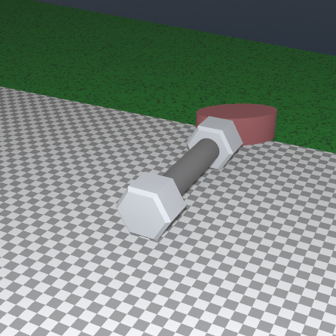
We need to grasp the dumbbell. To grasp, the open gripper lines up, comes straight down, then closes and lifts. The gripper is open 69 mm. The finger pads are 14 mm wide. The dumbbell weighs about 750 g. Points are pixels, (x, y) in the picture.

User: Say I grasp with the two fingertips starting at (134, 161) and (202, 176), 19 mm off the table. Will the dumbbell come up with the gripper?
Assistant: Yes.
